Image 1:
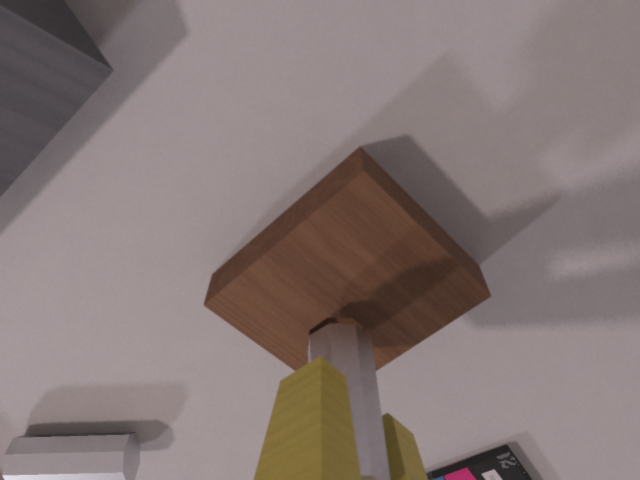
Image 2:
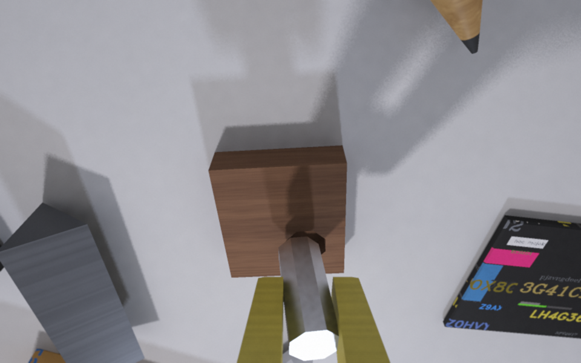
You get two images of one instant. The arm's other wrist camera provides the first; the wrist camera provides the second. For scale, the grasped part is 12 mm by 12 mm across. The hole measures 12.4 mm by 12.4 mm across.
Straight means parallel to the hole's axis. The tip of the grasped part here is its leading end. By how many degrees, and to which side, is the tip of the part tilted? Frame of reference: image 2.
6° to the left
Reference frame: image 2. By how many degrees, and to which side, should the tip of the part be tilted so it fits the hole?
6° to the right
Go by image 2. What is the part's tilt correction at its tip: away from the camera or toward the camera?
The tip needs 3° away from the camera.
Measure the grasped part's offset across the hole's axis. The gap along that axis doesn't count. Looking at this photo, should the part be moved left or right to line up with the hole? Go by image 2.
It should be moved right.
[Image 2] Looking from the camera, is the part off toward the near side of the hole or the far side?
Near side
